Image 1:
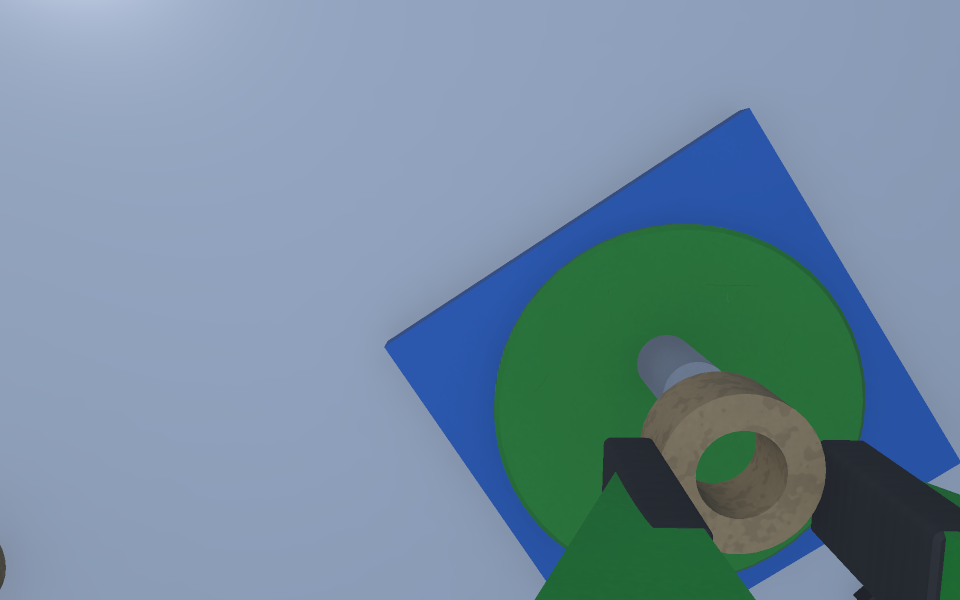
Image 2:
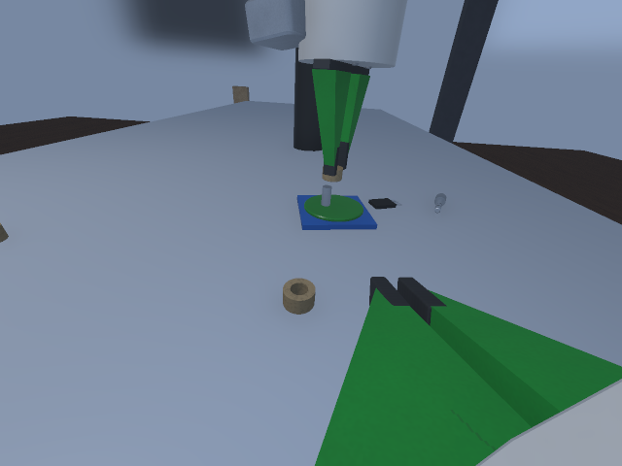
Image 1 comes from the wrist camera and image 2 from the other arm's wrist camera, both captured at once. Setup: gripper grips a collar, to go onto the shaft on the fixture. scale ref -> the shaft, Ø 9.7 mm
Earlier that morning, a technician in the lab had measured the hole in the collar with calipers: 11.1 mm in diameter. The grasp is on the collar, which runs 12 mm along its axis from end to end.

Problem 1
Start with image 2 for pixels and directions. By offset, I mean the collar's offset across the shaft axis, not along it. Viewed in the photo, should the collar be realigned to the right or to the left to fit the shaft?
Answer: Left
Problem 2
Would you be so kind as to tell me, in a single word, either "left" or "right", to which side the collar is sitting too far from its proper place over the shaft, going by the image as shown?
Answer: right
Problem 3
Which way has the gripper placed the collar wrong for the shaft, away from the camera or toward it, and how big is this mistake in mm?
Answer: Toward the camera, 1.4 mm.
